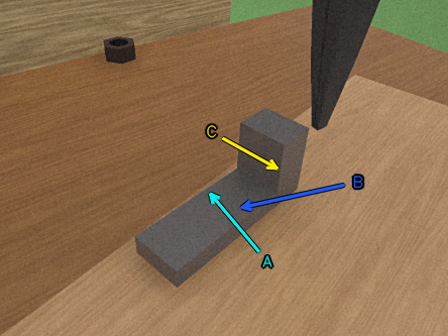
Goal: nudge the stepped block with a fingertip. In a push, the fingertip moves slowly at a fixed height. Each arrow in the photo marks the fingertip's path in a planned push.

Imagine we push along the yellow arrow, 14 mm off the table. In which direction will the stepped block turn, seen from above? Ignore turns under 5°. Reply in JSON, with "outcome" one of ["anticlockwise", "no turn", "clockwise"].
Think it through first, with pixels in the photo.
The push goes from [223, 138] to [276, 168].
In the photo, it goes mostly right.
The center of mass is at [243, 185].
The push's line passes above the center of mass.
Pushing right, above the center of mass, turns it clockwise.
Answer: {"outcome": "clockwise"}
